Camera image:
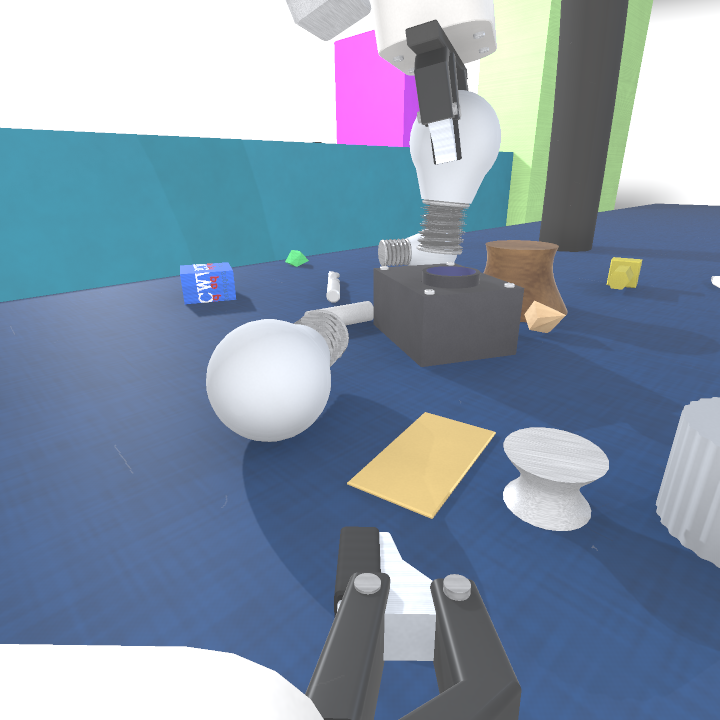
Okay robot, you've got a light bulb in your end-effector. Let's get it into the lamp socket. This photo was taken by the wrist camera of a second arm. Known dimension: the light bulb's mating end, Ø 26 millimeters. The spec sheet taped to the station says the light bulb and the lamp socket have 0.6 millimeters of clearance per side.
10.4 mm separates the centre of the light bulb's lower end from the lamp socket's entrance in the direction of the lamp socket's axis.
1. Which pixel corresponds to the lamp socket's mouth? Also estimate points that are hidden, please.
(451, 270)
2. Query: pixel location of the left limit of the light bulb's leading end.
(417, 249)
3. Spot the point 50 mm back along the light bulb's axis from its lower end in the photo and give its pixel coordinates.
(453, 151)
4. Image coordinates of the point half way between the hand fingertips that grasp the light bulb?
(454, 161)
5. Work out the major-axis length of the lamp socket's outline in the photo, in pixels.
50 px
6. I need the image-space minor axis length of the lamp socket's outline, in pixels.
10 px
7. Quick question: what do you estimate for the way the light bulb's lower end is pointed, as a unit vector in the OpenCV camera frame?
[-0.09, 0.93, 0.34]
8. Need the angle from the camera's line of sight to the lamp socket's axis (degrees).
79°
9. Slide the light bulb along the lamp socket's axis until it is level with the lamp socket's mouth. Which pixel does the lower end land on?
(437, 270)
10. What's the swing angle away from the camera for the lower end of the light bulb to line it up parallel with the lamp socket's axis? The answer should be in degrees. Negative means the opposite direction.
3
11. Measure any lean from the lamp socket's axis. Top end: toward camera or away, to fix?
toward
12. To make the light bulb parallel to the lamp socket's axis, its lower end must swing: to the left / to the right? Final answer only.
right
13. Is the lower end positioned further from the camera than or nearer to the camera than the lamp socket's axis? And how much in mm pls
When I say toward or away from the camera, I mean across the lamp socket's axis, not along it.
Hard to tell from this view: probably between 7.0 mm nearer and 6.0 mm further. I'd look again from closer, or from another side.
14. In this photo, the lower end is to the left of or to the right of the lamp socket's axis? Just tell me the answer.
left
